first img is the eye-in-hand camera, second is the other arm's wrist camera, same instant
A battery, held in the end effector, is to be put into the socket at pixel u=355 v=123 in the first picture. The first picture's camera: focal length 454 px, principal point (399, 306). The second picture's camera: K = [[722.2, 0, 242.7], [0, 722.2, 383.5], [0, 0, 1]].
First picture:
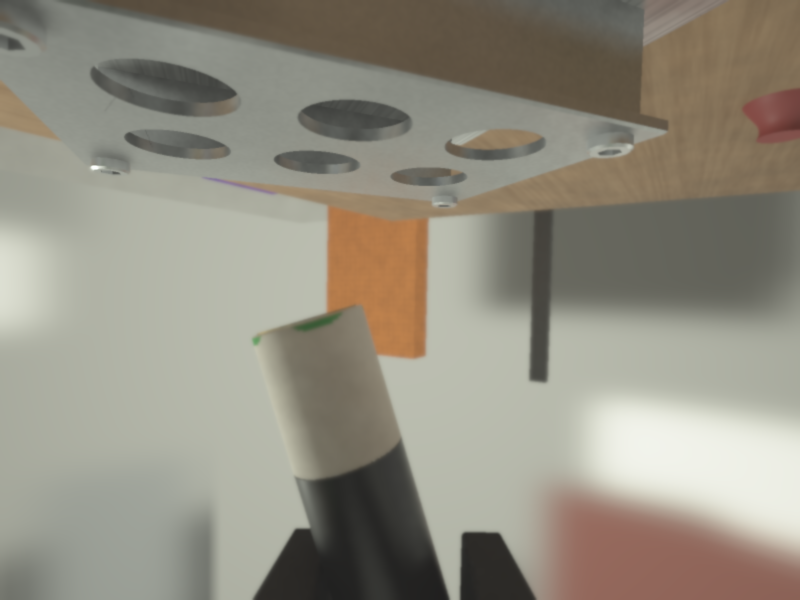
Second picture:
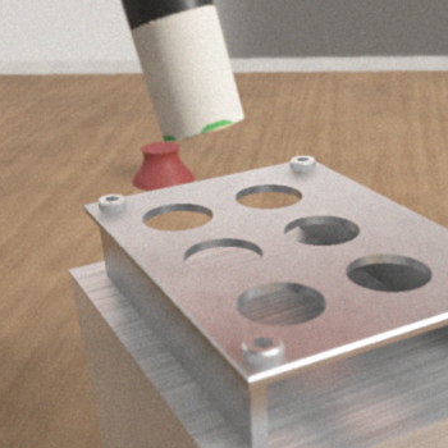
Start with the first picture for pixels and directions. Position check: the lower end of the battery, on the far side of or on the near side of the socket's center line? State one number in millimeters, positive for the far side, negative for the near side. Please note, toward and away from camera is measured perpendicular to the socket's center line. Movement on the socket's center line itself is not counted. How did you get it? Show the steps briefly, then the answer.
The first picture: tip at (307, 318), socket at (355, 123)
The second picture: tip at (204, 131), socket at (223, 254)
Let g be the gap along the axis, d the offset away from the first picture's camera, and s the offset to the right in the first picture
s ≈ -6.1 mm
In the first picture it looks 23.3 mm out along the axis: 0.94 g + 0.33 d + 0.02 s = 23.3
In the second picture it looks -2.1 mm across the axis (right is positive): 0.77 d - 0.64 s = -2.1
Solving: g = 27.7 mm, d = -7.8 mm
Answer: -7.8
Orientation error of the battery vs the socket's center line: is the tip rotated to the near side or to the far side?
far side
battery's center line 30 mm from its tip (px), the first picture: (374, 540)
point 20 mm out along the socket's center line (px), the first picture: (353, 263)
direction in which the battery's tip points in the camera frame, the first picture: [-0.28, -0.96, -0.03]
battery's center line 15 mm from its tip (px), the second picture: (177, 38)
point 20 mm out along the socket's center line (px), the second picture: (218, 157)
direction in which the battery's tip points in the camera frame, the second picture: [0.27, 0.88, 0.39]
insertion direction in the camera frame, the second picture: [0.03, 0.82, 0.57]
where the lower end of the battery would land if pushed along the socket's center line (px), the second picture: (213, 276)
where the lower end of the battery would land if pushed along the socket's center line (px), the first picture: (309, 97)
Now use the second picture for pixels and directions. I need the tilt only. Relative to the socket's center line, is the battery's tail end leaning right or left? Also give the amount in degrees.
left, 13°
